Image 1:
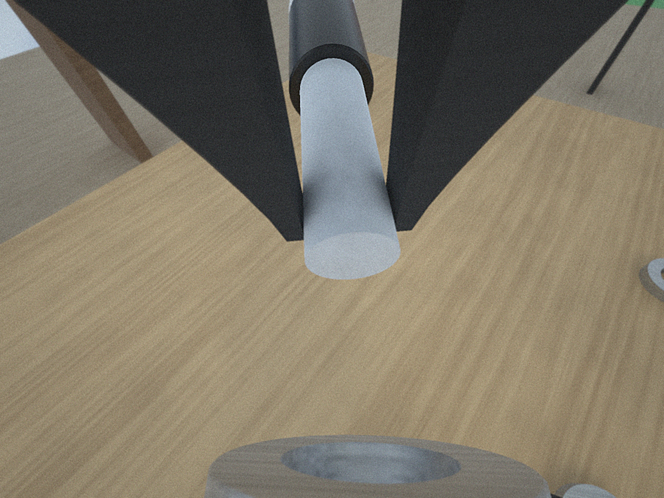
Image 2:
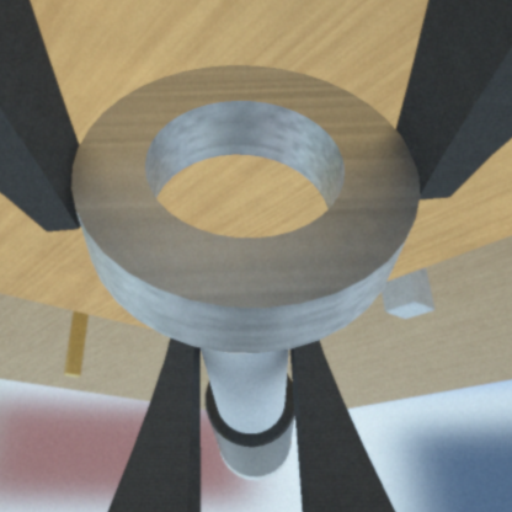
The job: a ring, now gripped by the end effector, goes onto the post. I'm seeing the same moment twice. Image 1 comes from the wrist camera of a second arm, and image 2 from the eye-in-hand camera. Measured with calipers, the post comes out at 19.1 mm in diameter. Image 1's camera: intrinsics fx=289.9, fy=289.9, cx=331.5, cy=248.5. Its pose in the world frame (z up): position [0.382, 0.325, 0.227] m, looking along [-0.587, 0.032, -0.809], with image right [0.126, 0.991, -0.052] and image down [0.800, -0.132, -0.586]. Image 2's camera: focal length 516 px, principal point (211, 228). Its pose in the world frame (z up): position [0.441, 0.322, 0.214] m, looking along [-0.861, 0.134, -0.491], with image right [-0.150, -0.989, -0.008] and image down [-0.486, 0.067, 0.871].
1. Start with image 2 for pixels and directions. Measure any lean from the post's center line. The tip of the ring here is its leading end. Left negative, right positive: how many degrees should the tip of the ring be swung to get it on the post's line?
6°

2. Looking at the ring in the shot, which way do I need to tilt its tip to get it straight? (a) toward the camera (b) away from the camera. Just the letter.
b

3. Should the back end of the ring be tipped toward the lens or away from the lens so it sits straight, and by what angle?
Toward the lens, 5°

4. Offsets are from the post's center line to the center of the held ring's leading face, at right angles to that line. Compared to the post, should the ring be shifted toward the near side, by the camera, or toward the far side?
Toward the far side, 2.3 mm.

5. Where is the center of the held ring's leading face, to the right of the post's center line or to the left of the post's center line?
Right

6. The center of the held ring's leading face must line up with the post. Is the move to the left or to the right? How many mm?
1.3 mm left
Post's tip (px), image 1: (352, 259)
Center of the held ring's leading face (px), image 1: (367, 457)
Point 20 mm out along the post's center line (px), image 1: (365, 364)
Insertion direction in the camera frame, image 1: [-0.07, -0.86, 0.51]
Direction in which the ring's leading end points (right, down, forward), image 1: [0.01, -0.90, 0.43]
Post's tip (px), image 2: (240, 306)
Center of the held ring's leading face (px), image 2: (240, 214)
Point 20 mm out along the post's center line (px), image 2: (235, 249)
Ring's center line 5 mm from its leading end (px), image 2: (242, 188)
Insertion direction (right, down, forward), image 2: [0.09, 0.57, 0.82]
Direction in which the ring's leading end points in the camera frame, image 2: [0.00, 0.64, 0.77]
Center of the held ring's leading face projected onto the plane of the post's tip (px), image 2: (248, 316)
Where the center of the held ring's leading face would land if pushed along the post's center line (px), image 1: (345, 254)

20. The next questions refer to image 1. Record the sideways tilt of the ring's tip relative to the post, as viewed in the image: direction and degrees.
Right, 6°

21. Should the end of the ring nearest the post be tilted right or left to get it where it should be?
left

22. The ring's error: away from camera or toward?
Toward the camera.

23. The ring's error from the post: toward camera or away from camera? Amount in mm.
Toward camera, 2.3 mm.
